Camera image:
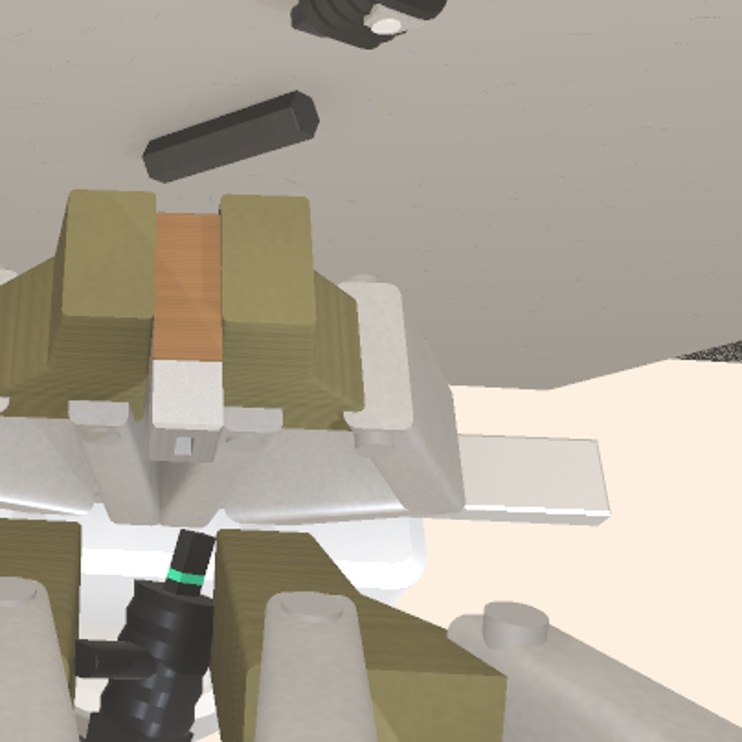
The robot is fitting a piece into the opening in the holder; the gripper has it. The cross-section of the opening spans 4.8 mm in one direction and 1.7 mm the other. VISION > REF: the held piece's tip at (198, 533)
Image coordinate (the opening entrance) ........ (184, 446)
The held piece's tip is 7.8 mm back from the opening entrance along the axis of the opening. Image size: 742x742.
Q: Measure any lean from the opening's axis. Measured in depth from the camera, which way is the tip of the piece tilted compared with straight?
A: Toward the camera

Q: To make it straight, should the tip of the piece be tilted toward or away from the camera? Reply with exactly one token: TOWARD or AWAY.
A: AWAY

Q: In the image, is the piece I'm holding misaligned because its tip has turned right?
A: Yes

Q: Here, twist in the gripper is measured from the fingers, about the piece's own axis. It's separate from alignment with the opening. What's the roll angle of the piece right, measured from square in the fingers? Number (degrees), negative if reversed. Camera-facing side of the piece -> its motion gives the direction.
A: -35

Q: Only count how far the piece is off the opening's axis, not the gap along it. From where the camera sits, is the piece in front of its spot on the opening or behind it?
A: behind

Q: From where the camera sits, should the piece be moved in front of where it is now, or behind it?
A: in front

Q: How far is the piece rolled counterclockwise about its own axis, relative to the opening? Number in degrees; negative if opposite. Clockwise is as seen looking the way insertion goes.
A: 32

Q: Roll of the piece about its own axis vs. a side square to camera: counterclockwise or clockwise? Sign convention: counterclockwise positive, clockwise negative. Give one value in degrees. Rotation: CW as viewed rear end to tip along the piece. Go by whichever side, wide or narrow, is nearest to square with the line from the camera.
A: 29

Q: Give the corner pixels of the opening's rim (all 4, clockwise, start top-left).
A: (177, 437), (194, 437), (191, 455), (174, 454)

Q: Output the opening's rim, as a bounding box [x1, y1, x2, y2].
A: [174, 437, 194, 455]

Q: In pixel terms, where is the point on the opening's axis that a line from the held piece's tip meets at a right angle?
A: (184, 522)

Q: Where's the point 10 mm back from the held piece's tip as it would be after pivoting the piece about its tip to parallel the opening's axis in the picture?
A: (199, 636)

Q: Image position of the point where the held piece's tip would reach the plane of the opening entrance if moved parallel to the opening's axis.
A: (198, 458)
